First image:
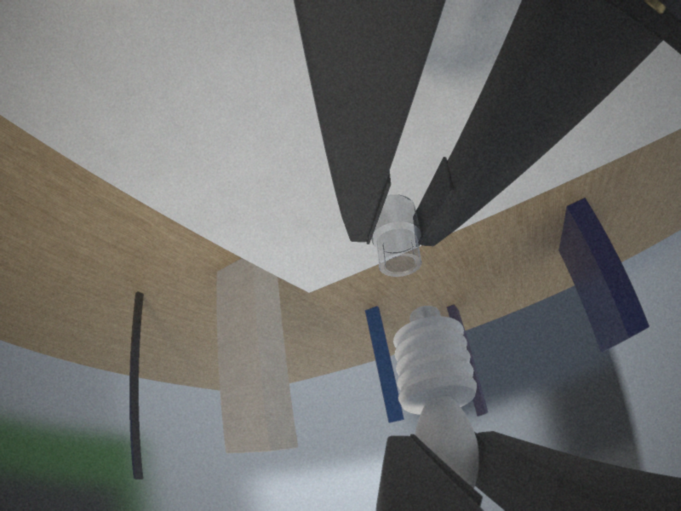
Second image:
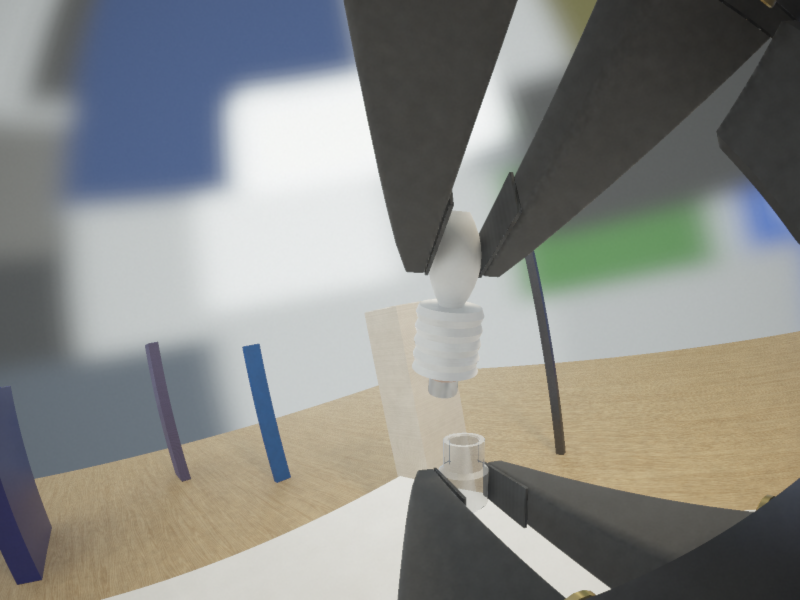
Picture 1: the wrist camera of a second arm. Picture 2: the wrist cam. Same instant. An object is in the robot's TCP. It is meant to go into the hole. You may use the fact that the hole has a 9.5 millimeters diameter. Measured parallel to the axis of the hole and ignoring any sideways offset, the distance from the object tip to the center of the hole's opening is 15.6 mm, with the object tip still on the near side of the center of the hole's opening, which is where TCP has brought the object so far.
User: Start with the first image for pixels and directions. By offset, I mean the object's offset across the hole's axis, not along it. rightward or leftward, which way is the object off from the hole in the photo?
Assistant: rightward
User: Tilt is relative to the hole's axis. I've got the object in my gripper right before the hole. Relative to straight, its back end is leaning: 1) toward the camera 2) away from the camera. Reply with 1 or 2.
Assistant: 1
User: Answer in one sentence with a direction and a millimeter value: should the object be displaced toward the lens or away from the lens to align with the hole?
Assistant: It should be displaced 4.3 mm toward the lens.
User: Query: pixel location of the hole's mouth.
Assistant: [400, 265]
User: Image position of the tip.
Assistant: [424, 314]
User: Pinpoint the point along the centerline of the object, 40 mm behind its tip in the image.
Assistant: [445, 448]
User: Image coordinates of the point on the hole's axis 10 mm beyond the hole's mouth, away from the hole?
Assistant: [404, 294]
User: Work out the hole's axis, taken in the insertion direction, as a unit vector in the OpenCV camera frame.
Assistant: [-0.02, -0.82, 0.57]
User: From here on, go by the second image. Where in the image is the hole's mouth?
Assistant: [463, 439]
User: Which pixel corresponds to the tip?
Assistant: [442, 392]
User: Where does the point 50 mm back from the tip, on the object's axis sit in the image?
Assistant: [457, 227]
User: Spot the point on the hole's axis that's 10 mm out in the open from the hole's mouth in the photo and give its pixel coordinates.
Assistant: [464, 409]
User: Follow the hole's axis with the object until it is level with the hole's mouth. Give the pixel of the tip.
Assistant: [442, 439]
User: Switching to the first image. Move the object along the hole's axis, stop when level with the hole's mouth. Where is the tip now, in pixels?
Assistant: [417, 270]
